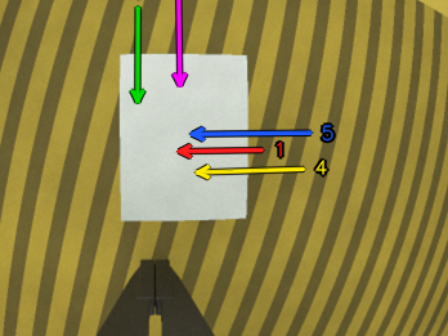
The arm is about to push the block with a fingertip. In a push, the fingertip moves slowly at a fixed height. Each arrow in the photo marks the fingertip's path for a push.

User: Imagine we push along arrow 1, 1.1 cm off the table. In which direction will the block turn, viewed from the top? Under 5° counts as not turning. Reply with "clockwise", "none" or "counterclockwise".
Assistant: clockwise
